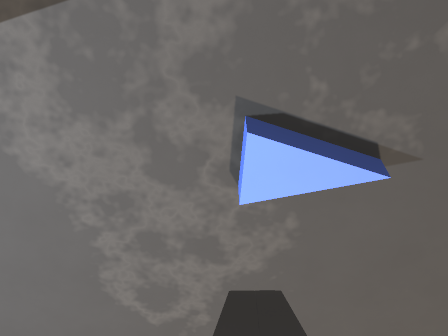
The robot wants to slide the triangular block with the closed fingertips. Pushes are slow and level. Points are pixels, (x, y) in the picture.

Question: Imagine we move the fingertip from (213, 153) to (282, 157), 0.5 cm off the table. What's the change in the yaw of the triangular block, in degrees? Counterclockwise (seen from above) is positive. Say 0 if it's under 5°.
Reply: 0
